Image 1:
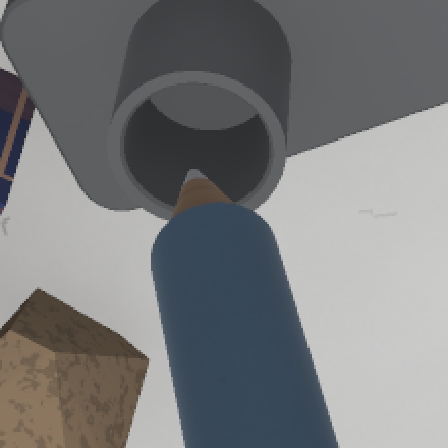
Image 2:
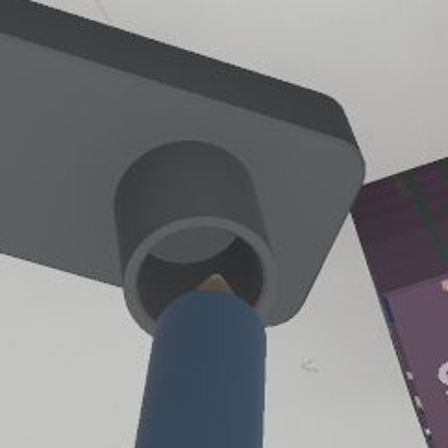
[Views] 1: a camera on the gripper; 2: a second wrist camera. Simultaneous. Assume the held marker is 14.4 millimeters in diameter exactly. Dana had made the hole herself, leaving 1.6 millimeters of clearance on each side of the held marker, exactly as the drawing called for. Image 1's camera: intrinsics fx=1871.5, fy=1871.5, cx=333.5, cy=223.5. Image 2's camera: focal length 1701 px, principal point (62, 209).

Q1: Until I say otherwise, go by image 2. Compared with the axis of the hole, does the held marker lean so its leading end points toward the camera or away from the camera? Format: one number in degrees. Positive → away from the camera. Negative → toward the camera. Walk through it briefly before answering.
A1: Leading end at (216, 278)
30 mm back along its center line: (205, 380)
If it were straight, that would be at (243, 405)
The difference has a component of 28.9 px toward the camera
At about 6.65 px/mm, that's 28.9 / 6.65 = 4.3 mm
Its back end leans asin(4.3 / 30) = 8° that way, so its leading end points away from the camera
Final answer: 8
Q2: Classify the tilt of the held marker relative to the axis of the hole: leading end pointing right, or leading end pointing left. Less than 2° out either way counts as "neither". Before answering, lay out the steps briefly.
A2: Leading end at (216, 278)
30 mm back along its center line: (205, 380)
If it were straight, that would be at (243, 405)
The difference has a component of 31.8 px left
At about 8.17 px/mm, that's 31.8 / 8.17 = 3.9 mm
Its back end leans asin(3.9 / 30) = 7° that way, so its leading end points right
Final answer: right
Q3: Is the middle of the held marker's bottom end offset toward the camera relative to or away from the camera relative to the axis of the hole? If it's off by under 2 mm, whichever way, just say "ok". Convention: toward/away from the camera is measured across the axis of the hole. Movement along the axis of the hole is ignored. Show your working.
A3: Image 2: leading end at (216, 278), hole at (200, 284)
Image 1: leading end at (193, 174), hole at (196, 150)
Let g be the gap along the axis, d the offset away from image 2's camera, and s the offset to the right in image 2
s ≈ 2.3 mm
In image 2 it looks -0.4 mm out along the axis: 0.53 g + 0.85 d - 0.01 s = -0.4
In image 1 it looks 2.8 mm out along the axis: 0.51 g - 0.39 d + 0.77 s = 2.8
Solving: g = 1.1 mm, d = -1.2 mm
Final answer: ok
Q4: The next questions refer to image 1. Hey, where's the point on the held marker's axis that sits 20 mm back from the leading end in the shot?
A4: (215, 261)
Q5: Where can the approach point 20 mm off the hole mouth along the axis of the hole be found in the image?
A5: (183, 240)
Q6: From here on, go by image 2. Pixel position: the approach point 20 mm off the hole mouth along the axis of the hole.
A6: (216, 365)
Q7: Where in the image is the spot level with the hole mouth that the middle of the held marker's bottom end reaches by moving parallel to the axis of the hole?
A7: (215, 273)
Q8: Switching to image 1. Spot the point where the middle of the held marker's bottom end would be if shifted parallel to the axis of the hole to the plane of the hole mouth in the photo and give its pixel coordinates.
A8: (194, 169)
